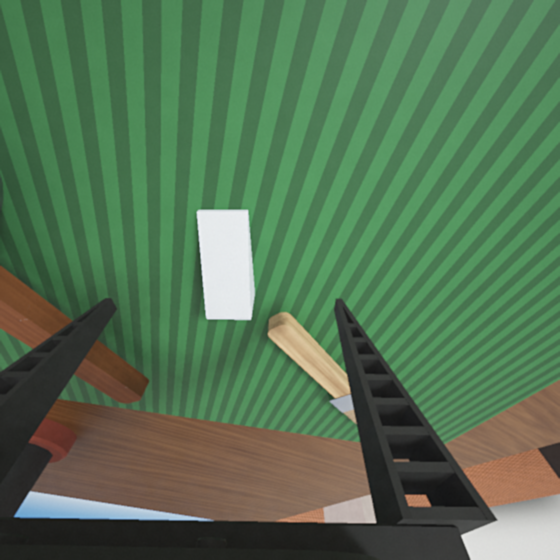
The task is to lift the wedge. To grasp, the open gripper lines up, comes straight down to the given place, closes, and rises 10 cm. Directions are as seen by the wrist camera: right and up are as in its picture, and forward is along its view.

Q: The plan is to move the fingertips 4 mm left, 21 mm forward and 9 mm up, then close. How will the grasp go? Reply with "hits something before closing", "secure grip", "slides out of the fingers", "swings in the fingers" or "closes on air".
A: secure grip
